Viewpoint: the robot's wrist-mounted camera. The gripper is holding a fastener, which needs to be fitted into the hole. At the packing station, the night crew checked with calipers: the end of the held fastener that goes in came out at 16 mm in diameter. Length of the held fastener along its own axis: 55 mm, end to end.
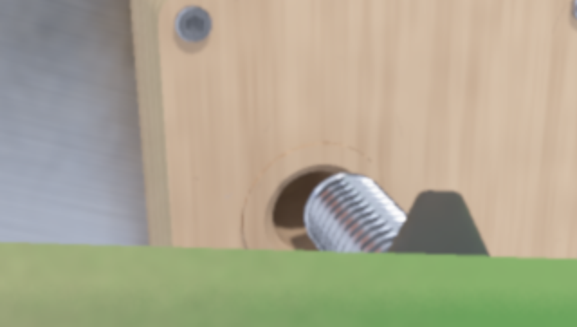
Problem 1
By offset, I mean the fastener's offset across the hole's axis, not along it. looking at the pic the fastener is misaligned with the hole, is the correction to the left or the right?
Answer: to the left
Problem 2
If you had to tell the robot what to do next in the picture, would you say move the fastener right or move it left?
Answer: I'd say move it left.
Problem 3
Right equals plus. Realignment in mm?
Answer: -5 mm
